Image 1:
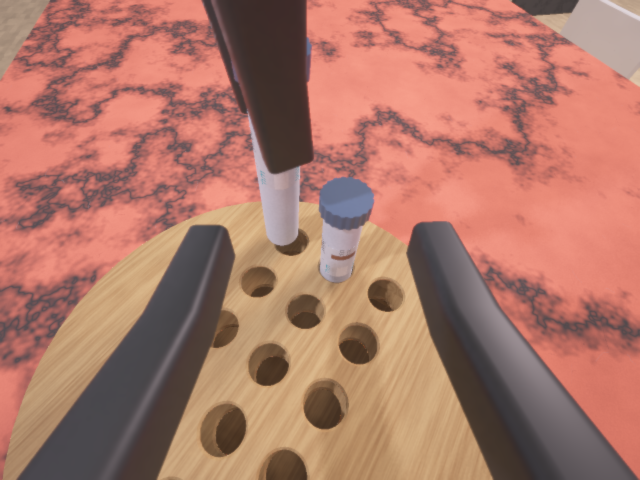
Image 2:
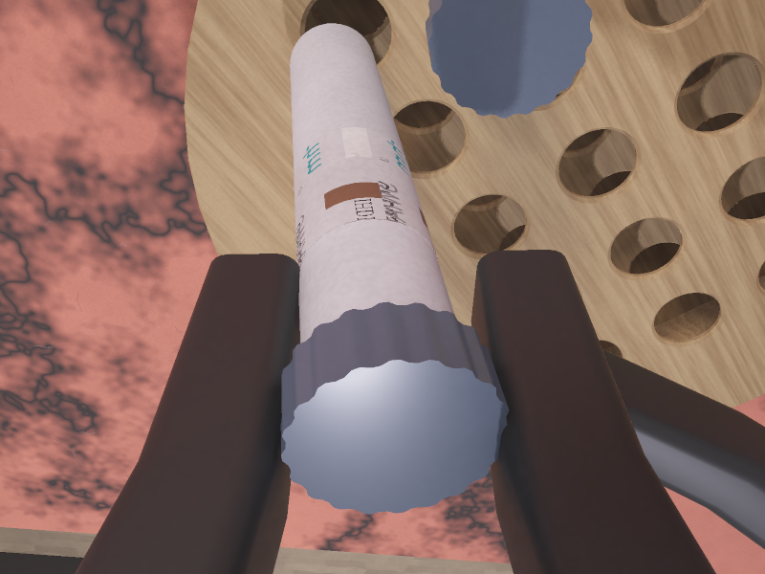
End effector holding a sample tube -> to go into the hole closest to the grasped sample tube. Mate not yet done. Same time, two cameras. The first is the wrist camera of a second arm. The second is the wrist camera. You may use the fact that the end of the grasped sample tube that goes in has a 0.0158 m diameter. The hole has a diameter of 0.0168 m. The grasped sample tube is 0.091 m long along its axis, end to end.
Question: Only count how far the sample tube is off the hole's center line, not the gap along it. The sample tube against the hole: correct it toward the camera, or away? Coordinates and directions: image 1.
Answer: toward the camera

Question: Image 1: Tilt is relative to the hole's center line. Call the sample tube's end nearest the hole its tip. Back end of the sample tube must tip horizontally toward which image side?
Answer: Left

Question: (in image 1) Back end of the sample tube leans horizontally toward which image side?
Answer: Right

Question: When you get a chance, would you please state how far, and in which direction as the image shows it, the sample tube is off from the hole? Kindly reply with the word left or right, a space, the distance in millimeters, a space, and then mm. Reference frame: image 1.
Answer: left 4.1 mm

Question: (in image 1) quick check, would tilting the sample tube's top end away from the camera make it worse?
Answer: no
